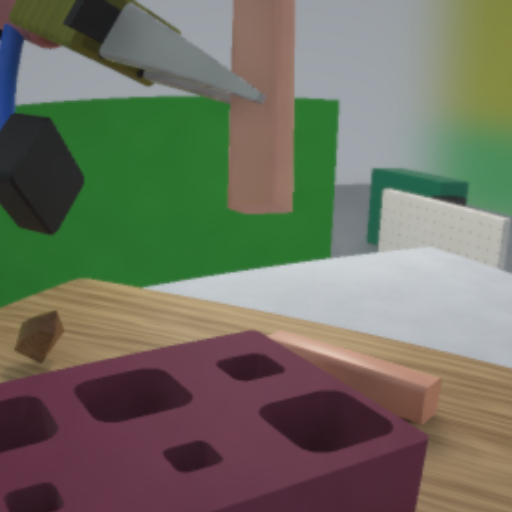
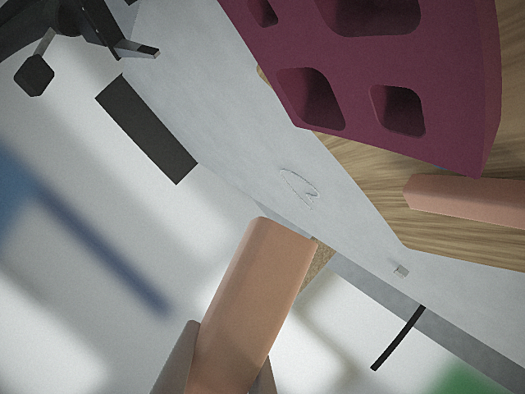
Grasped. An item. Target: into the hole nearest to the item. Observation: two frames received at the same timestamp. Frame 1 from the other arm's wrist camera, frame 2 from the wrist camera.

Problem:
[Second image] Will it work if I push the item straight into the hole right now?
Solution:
Not yet. Swing the item's back end 18° left and 4° farther from the camera, pivoting on its tip. Twist it 35° clockwise, as seen from its back end. Move the item 3 mm right and 4 mm closer to the camera. Then push it straight in.
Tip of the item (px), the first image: [260, 209]
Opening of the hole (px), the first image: [250, 366]
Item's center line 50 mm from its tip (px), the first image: [262, 104]
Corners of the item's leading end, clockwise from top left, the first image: [223, 206], [275, 203], [295, 212], [246, 214]
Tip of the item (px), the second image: [282, 232]
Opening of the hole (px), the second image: [396, 111]
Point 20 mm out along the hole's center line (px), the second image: [376, 136]
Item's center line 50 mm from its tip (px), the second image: [226, 349]
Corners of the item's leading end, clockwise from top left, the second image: [248, 221], [262, 214], [322, 245], [297, 246]
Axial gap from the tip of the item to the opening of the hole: 79 mm
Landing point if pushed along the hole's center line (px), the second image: [389, 111]
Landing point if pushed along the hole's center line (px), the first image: [256, 369]

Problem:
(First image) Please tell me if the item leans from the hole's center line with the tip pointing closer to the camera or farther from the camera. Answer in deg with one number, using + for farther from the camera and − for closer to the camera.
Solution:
-19
